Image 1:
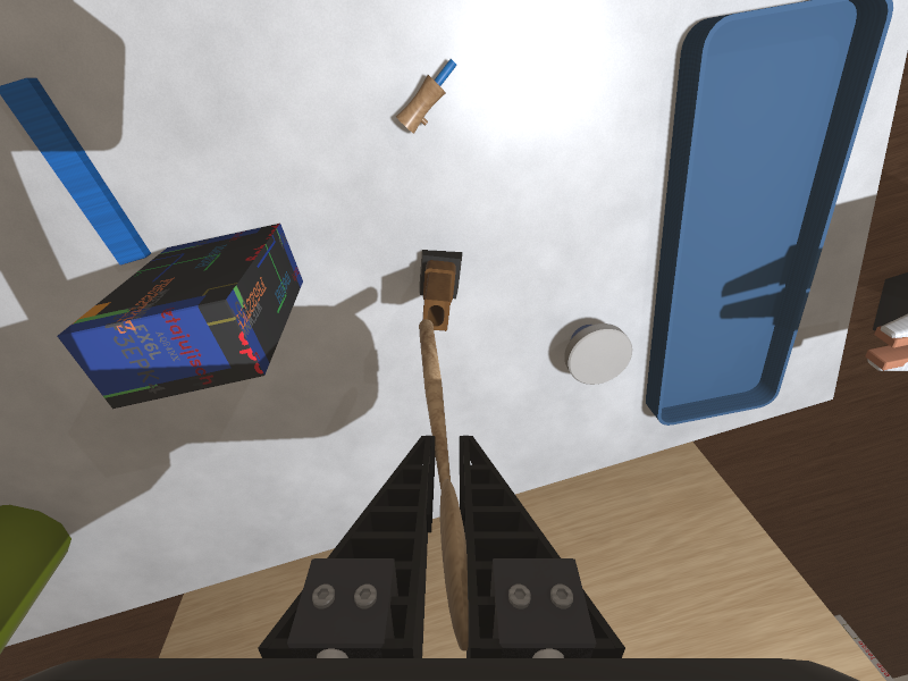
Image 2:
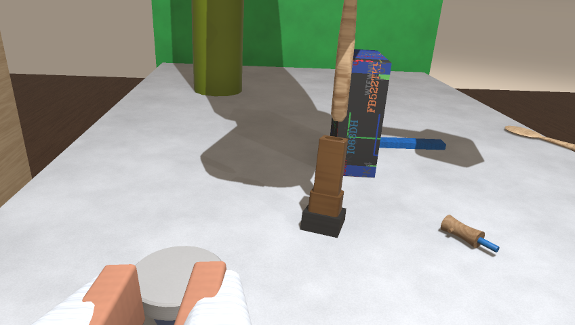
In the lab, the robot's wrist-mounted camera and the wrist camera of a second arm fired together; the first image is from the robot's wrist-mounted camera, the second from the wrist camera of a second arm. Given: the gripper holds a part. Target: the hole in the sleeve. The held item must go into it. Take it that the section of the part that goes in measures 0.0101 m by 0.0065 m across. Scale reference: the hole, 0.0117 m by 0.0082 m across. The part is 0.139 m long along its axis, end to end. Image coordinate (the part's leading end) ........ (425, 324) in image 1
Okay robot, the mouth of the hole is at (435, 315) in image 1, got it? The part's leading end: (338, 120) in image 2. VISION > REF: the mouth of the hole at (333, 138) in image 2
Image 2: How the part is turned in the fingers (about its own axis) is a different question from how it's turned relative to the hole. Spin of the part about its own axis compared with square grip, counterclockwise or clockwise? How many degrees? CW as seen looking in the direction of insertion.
0°

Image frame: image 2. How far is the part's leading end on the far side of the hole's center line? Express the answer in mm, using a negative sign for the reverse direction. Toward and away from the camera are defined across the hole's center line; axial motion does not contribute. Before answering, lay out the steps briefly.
Image 2: leading end at (338, 120), hole at (333, 138)
Image 1: leading end at (425, 324), hole at (435, 315)
Let g be the gap along the axis, d the offset away from image 2's camera, and s the offset to the right in image 2
s ≈ 1.3 mm
In image 2 it looks 11.7 mm out along the axis: 0.98 g + 0.21 d = 11.7
In image 1 it looks -4.4 mm across the axis (right is positive): -0.98 d - 0.18 s = -4.4
Solving: g = 11.0 mm, d = 4.3 mm
Answer: 4.3

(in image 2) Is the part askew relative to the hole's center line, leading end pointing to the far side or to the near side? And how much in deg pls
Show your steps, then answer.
If it were straight, the part would be seen about 81° from end-on
It's seen about 73° from end-on
Its rear end leans 81 - 73 = 8° to the near side, so its leading end points to the far side
Answer: Far side, 8°

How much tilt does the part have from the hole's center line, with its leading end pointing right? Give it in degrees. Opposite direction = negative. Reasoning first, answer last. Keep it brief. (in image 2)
Leading end at (338, 120)
50 mm back along its center line: (346, 39)
If it were straight, that would be at (348, 39)
The difference has a component of 1.9 px left
At about 1.68 px/mm, that's 1.9 / 1.68 = 1.1 mm
Its rear end leans asin(1.1 / 50) = 1° that way, so its leading end points right
Answer: 1

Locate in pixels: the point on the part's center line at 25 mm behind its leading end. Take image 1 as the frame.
(429, 353)

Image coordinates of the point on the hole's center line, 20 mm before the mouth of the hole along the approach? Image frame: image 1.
(433, 336)

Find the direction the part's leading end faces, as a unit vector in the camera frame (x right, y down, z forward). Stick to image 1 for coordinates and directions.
[-0.11, -0.51, 0.85]

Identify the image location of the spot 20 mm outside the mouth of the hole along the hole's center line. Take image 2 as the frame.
(337, 107)

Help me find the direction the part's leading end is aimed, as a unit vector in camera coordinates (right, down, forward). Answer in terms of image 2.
[-0.05, 0.92, 0.39]

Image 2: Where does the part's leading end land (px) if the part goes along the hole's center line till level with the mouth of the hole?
(336, 137)

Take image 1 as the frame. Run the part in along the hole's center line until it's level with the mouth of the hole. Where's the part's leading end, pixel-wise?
(427, 314)
